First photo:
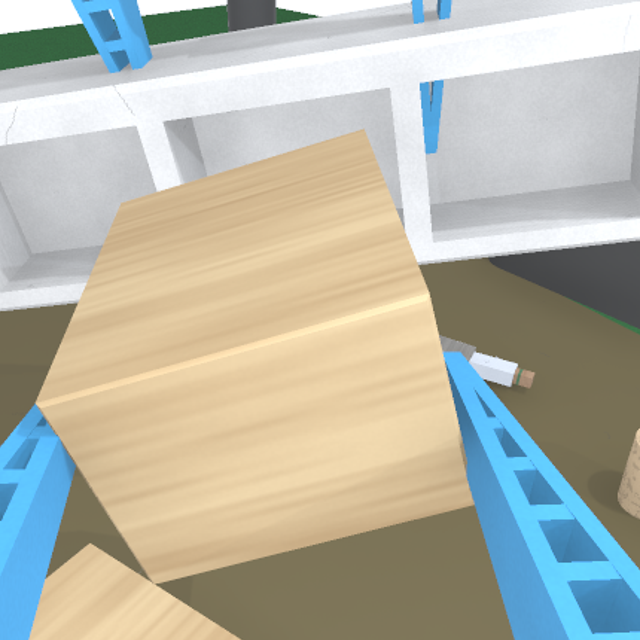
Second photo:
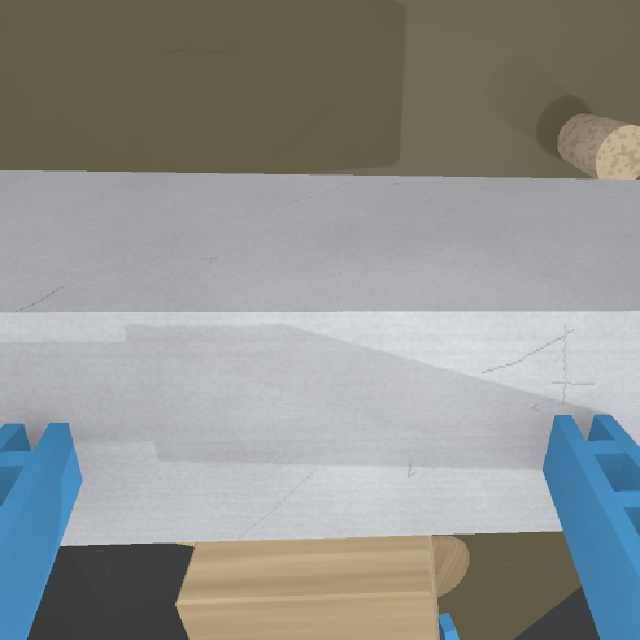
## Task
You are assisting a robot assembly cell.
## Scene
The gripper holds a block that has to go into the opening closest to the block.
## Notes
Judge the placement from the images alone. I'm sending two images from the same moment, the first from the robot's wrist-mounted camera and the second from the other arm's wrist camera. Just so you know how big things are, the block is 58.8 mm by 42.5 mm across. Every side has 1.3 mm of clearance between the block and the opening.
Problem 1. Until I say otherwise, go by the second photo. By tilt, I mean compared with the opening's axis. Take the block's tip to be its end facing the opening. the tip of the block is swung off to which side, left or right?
left

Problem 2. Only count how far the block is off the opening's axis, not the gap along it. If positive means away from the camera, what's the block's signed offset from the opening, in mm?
+1.9 mm

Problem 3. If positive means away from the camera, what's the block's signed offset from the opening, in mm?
+1.9 mm

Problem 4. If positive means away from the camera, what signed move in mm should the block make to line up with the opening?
-1.9 mm

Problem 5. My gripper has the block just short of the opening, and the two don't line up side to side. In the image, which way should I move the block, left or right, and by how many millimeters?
Right, 1.8 mm

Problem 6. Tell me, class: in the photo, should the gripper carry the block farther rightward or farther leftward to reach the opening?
It should carry it farther rightward.
